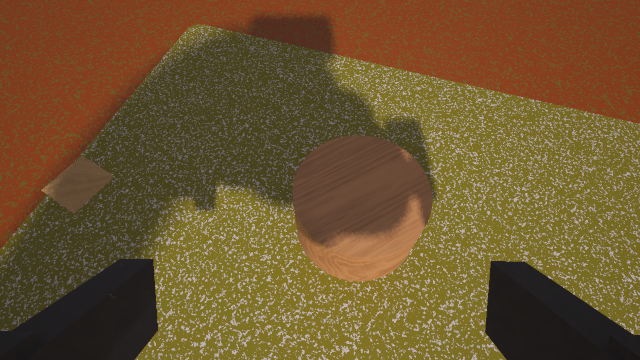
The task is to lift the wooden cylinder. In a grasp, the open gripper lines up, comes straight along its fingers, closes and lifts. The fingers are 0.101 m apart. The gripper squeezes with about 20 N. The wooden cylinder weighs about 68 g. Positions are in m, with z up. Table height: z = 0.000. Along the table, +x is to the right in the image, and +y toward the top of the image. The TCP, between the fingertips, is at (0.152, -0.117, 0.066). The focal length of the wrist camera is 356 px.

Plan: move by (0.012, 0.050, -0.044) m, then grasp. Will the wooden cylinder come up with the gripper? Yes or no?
Yes

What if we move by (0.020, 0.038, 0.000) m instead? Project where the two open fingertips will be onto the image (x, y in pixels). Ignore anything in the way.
(235, 186) and (515, 188)

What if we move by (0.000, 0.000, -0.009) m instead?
(167, 301) and (475, 303)

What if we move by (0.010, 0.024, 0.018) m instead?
(185, 198) and (527, 199)

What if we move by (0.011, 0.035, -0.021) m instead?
(224, 219) and (473, 221)

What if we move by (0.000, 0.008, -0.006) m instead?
(169, 275) and (473, 277)
